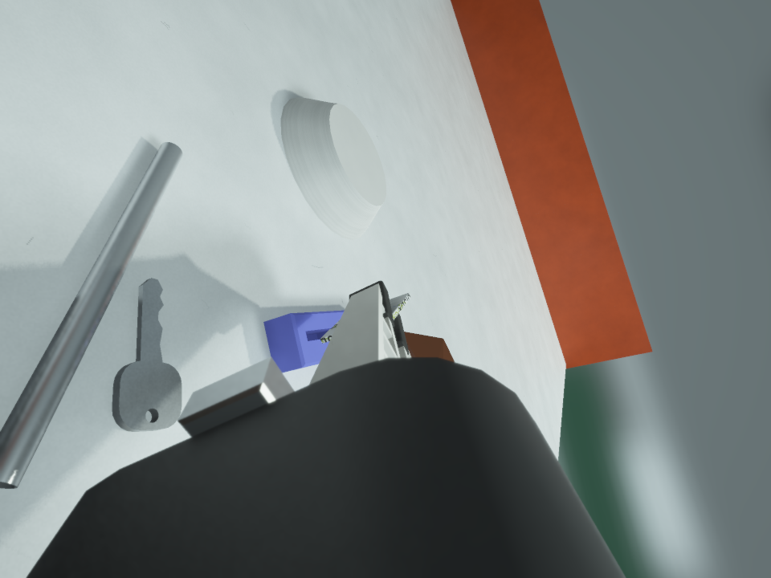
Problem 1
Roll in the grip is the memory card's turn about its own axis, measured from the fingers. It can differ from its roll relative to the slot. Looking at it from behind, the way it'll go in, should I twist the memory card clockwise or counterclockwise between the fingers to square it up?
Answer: counterclockwise
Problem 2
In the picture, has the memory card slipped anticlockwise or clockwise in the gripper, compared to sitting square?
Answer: clockwise
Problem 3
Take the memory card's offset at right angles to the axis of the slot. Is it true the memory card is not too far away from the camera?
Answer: Yes
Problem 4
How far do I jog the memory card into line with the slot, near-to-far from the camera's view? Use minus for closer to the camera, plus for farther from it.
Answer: +8 mm
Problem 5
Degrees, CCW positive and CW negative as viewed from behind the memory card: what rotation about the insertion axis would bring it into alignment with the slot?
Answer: -21°
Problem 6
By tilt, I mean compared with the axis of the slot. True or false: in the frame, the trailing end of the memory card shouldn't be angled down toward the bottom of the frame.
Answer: False
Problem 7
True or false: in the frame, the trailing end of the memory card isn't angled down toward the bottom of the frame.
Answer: True
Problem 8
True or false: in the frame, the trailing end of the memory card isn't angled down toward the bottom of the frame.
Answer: True
